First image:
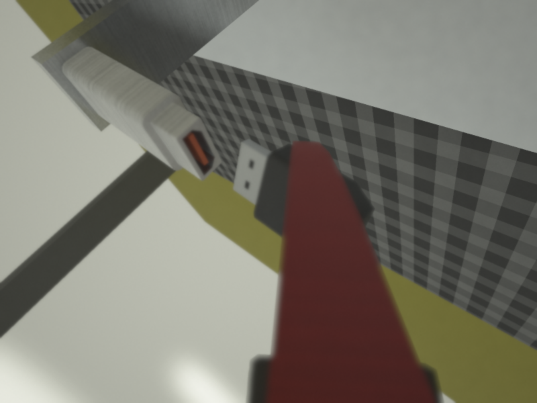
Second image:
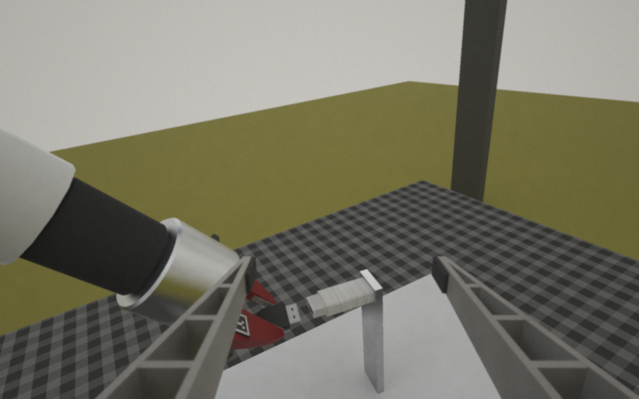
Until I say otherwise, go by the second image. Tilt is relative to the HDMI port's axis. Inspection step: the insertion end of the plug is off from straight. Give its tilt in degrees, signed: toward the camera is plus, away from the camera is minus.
3°
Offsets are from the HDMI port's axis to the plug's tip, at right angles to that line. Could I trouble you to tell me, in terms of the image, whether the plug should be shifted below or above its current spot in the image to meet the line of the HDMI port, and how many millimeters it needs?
Above, 0.9 mm
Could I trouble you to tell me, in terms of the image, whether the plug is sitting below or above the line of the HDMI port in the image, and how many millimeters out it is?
Below, 0.9 mm
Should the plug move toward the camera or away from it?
toward
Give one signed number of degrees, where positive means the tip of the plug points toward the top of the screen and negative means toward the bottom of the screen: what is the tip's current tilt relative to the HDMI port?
-2
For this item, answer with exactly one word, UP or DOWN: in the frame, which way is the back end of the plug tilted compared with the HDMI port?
UP
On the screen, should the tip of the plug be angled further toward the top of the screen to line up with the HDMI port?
Yes
